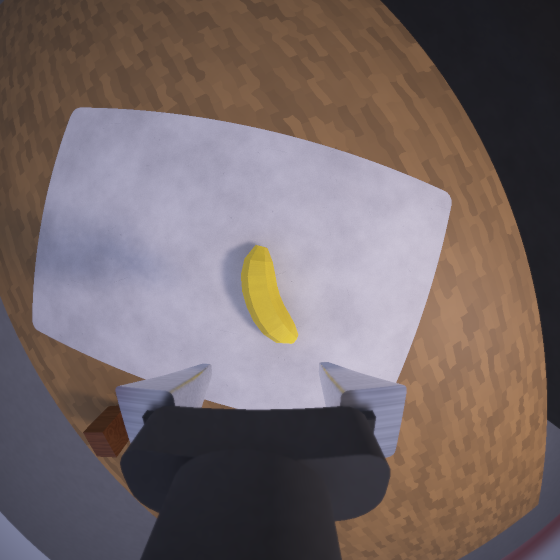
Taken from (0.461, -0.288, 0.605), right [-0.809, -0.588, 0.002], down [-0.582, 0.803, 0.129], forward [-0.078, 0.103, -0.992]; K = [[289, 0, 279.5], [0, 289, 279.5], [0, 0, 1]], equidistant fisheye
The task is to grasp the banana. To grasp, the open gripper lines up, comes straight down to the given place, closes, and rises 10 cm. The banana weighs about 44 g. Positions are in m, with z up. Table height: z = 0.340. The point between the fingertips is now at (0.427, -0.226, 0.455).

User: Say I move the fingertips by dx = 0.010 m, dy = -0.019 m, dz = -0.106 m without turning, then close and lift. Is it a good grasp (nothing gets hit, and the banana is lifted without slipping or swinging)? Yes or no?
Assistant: Yes
